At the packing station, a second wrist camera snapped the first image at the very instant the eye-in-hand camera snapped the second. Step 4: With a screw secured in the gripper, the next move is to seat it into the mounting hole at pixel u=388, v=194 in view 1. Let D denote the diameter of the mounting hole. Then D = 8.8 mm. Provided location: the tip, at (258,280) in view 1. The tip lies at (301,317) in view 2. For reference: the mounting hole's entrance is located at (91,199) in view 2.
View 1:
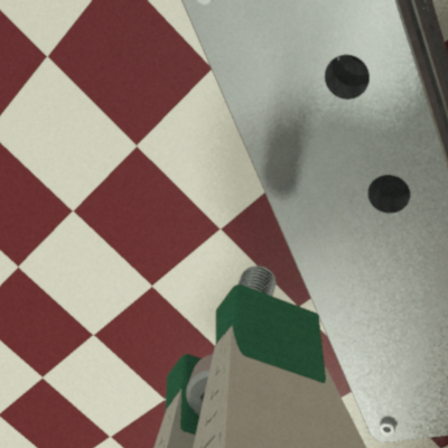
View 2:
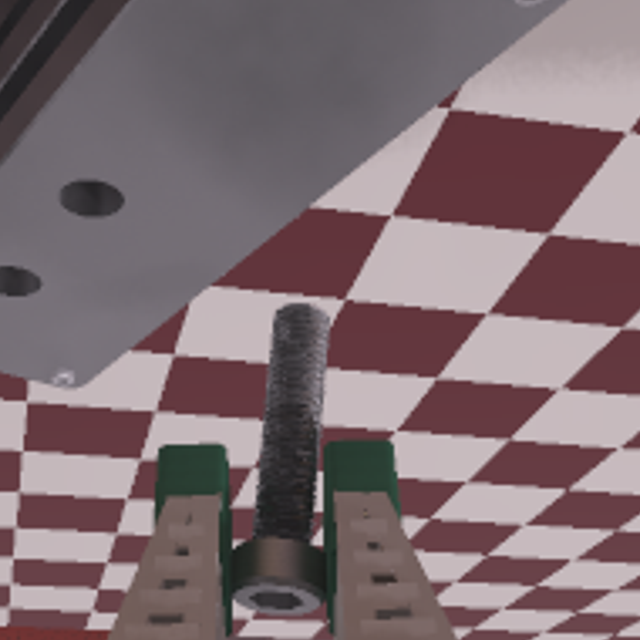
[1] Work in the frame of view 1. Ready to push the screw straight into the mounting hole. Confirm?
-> Not yet. Tilt the screw's rear end 5° to the left and 5° away from the viewer, pivoting on its tip. Shift the screw 18.0 mm to the right and 24.5 mm toward the viewer. Then slide it straight in.
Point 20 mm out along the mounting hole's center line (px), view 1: (372,242)
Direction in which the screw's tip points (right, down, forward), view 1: [0.18, -0.56, 0.81]
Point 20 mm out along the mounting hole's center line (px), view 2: (84,331)
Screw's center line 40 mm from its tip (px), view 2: (277,586)
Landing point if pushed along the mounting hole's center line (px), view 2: (299,243)
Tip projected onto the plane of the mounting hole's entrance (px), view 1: (272,252)
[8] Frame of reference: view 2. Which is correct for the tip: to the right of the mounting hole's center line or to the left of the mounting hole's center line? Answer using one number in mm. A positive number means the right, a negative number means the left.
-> 28.8
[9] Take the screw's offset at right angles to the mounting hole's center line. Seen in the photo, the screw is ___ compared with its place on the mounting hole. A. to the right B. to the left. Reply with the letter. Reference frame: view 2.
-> A
